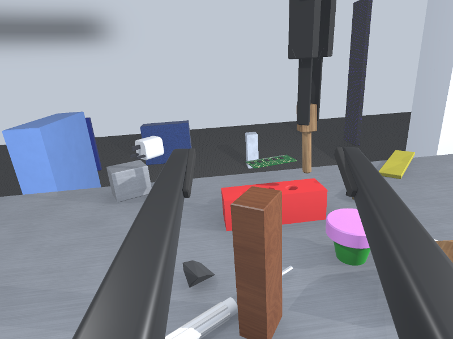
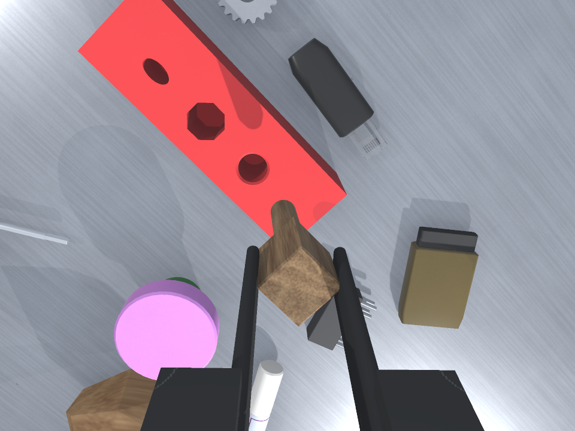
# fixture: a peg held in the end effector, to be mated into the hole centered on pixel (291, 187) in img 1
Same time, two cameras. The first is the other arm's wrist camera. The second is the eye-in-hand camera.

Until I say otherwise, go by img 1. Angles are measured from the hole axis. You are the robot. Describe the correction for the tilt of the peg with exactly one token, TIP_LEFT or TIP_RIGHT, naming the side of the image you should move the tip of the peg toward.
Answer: TIP_LEFT
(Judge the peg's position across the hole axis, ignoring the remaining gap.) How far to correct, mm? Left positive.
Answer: 16.0 mm
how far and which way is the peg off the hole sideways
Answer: 16.0 mm right
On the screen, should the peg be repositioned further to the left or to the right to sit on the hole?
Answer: It should be repositioned further to the left.
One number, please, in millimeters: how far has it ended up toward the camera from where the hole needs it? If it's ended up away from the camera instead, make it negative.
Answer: -5.6 mm
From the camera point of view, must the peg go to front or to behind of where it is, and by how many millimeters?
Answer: To front, 5.6 mm
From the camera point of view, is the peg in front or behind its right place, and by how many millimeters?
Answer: Behind, 5.6 mm
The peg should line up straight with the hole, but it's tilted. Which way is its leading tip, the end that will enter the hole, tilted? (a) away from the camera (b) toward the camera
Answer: b
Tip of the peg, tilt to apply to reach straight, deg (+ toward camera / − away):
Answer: -3°
